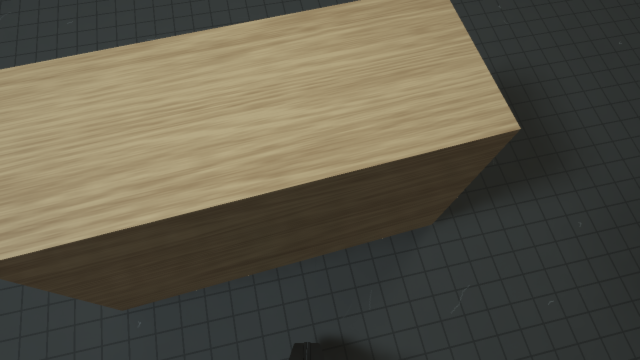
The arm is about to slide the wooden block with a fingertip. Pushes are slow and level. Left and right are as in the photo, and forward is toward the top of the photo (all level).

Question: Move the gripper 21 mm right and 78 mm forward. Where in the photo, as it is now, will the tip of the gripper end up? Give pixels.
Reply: (350, 183)

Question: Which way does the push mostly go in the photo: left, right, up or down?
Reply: up

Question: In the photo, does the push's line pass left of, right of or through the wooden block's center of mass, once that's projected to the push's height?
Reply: Right of it

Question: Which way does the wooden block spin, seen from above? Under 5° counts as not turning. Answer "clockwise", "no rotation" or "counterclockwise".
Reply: counterclockwise

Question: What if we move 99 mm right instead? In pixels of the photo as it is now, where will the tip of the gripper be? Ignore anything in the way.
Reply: (533, 348)
